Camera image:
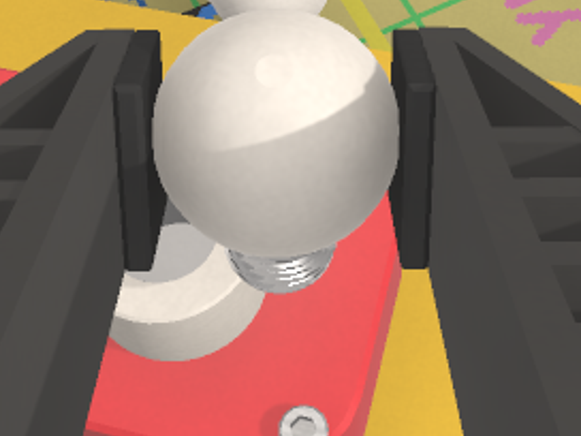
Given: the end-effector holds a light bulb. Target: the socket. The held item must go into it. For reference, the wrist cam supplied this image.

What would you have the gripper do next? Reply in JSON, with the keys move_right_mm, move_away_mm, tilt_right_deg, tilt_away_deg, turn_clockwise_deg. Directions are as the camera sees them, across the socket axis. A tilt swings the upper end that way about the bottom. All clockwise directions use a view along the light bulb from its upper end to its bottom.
{"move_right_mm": -12.2, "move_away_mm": 10.8, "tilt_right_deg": -3, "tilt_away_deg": 4, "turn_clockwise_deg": 0}

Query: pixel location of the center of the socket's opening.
(161, 229)

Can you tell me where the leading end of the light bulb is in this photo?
(280, 242)

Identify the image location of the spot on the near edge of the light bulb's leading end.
(295, 292)

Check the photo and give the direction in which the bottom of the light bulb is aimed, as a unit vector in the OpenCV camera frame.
[0.00, 0.46, 0.89]

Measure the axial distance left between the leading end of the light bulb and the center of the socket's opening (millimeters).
10.5 mm

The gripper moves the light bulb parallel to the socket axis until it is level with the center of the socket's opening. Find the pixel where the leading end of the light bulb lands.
(287, 282)
